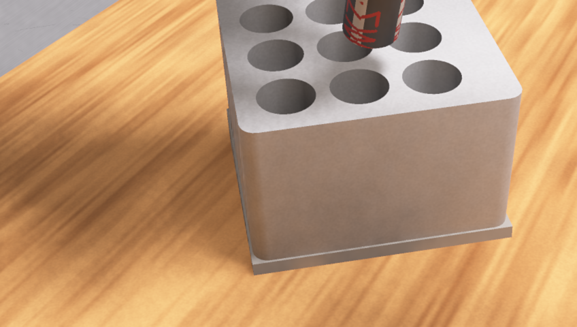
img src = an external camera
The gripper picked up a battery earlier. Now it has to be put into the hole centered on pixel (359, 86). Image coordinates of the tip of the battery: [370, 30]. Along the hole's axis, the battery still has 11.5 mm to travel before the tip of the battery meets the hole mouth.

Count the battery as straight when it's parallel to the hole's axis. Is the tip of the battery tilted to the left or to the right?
The tip is tilted to the left.
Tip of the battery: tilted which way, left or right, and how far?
7° to the left
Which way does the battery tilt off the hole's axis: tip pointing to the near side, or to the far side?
far side
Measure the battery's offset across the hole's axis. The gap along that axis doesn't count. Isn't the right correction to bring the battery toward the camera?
Yes
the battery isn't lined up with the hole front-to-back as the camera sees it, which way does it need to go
forward, toward the camera
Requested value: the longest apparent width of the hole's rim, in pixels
60 px
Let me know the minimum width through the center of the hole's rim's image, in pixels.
35 px
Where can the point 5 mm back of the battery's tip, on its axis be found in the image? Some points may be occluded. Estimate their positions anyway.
[372, 14]
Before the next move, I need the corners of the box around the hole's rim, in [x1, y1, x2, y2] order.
[329, 69, 389, 104]
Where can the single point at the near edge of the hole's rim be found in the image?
[359, 104]
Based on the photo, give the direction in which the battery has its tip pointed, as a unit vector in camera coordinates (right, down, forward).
[-0.06, 0.65, 0.76]
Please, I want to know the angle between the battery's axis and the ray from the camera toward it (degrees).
49°
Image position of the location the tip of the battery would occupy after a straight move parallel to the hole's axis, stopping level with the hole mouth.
[370, 68]
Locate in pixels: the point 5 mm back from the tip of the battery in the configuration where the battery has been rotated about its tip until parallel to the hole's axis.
[370, 12]
